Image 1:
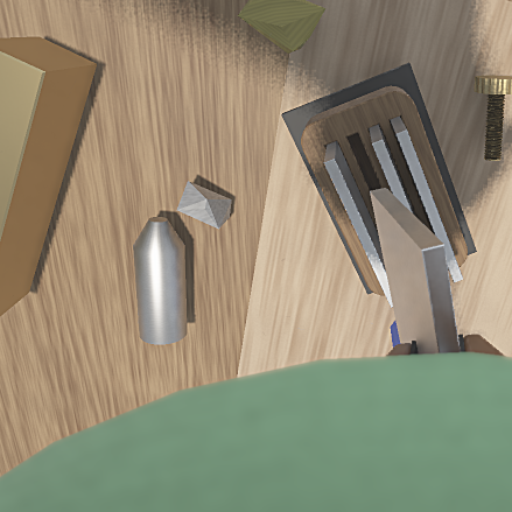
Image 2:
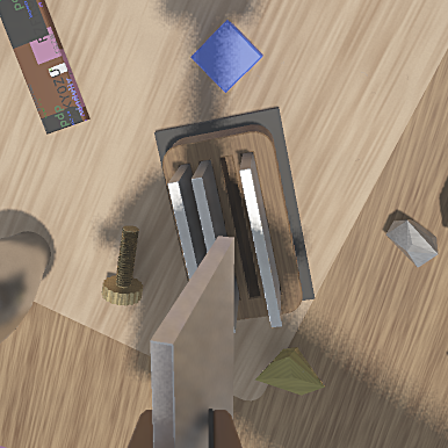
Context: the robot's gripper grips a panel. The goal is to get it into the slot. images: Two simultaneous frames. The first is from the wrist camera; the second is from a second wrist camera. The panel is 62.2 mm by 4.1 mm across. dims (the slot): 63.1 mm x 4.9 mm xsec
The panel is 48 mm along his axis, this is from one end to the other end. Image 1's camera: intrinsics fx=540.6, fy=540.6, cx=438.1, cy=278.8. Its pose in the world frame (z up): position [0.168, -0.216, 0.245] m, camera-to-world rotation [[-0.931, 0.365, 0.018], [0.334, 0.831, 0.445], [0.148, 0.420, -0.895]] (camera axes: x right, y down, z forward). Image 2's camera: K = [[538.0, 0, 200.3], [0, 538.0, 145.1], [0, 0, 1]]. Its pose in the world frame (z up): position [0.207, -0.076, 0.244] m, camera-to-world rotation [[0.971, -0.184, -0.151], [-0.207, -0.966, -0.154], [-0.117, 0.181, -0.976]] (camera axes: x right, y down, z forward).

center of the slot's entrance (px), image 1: (382, 206)
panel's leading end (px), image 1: (399, 301)
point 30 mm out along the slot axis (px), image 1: (387, 230)
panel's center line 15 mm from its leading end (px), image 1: (413, 325)
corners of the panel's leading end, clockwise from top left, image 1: (369, 190), (385, 187), (424, 393), (411, 397)
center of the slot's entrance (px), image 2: (240, 228)
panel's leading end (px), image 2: (226, 348)
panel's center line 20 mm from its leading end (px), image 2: (206, 398)
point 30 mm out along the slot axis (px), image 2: (237, 255)
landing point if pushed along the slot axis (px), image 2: (241, 232)
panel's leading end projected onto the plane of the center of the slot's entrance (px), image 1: (381, 203)
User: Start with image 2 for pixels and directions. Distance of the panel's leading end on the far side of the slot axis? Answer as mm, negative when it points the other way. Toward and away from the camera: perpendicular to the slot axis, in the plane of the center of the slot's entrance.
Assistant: 1.5
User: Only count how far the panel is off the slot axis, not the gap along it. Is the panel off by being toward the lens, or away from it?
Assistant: Away from the lens, 1.5 mm.
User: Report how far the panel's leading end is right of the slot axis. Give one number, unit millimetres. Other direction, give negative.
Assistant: 0.4
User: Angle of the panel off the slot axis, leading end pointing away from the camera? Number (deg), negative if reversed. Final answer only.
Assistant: -3
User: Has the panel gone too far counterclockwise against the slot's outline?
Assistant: No
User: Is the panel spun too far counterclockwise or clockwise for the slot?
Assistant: Clockwise
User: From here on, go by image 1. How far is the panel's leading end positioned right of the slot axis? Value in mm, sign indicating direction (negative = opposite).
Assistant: -0.3
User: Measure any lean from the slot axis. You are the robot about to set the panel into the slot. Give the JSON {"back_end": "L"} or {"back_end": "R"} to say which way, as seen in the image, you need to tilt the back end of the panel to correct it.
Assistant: {"back_end": "L"}
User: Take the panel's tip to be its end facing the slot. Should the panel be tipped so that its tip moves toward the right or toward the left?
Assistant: Its tip should move toward the right.
